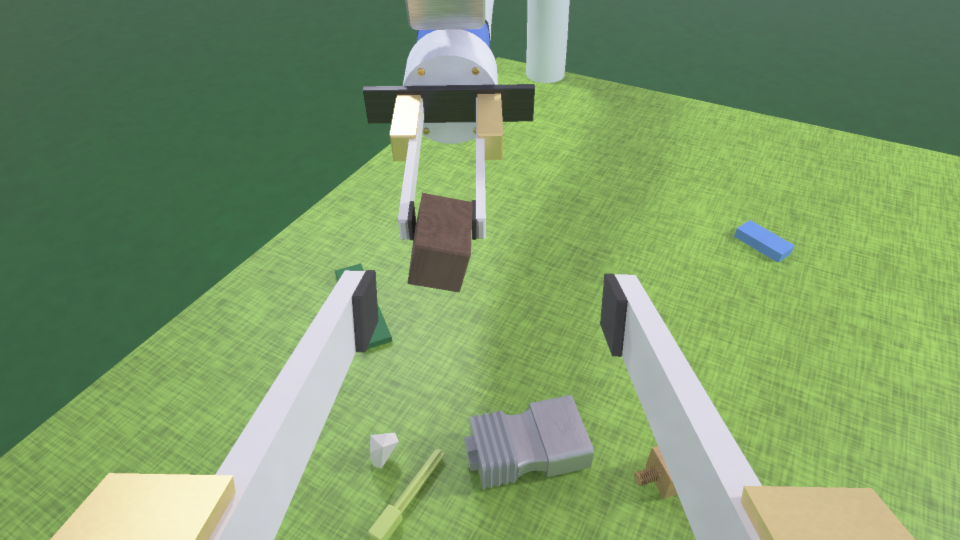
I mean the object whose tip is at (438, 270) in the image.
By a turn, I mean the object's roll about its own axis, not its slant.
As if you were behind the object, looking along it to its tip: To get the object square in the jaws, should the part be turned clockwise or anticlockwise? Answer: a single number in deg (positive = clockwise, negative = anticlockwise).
13.6
